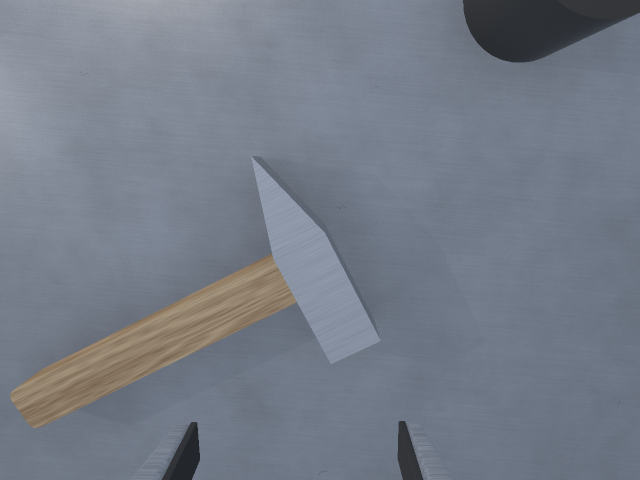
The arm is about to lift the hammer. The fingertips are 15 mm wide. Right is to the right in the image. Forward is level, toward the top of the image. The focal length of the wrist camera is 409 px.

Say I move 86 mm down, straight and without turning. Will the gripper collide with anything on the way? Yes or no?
Yes

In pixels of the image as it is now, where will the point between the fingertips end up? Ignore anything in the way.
(307, 335)

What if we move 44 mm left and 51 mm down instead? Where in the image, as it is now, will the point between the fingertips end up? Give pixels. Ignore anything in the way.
(211, 366)

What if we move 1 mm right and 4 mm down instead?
(302, 433)
